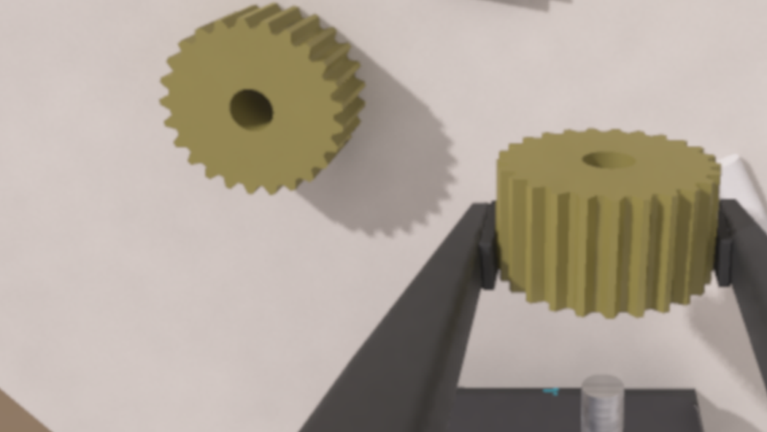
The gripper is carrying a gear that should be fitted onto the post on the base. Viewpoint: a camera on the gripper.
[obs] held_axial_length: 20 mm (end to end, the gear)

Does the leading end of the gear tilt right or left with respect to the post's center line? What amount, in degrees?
Left, 1°
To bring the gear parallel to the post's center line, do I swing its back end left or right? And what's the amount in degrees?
Left, 1°
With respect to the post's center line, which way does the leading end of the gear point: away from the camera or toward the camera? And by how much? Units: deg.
Toward, 1°
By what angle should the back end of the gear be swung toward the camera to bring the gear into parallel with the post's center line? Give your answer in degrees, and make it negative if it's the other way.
+1
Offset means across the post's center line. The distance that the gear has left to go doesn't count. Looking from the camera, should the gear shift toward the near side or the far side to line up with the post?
Near side
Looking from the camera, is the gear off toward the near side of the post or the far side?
Far side
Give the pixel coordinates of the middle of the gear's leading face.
[604, 266]
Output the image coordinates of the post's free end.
[602, 385]
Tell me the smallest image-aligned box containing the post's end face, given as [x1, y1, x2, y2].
[581, 374, 623, 398]
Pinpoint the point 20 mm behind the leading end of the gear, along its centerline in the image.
[608, 162]
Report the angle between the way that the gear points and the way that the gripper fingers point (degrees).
91°
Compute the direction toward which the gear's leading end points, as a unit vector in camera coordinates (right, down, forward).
[-0.03, 0.93, 0.36]
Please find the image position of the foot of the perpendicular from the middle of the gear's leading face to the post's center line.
[604, 279]
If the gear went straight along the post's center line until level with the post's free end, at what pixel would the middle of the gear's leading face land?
[602, 370]
